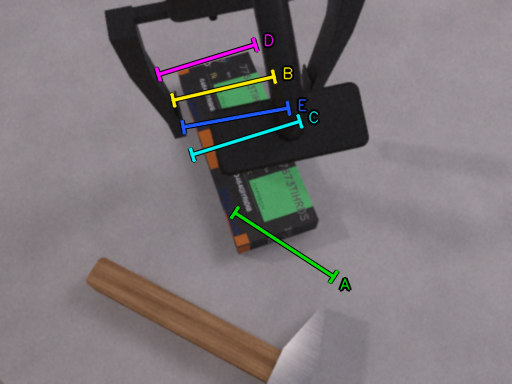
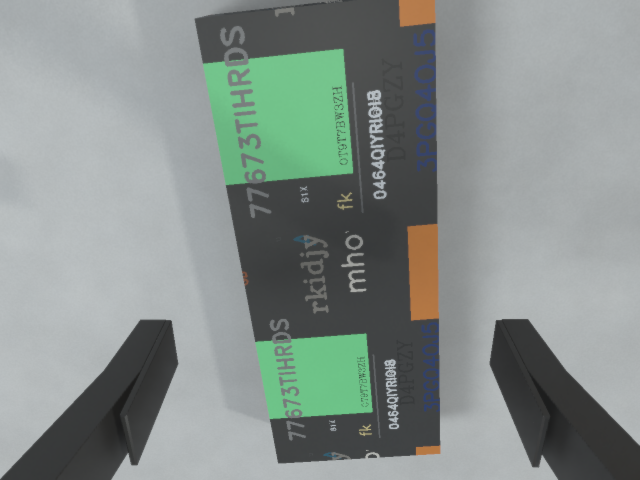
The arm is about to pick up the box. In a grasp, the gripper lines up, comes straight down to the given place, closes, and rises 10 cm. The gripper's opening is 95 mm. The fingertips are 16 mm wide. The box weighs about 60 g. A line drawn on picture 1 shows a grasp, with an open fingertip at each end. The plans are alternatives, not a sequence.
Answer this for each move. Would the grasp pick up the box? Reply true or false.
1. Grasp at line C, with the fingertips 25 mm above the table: false
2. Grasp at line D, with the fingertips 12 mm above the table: false
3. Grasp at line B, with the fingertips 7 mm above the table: true
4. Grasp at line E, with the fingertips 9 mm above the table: true
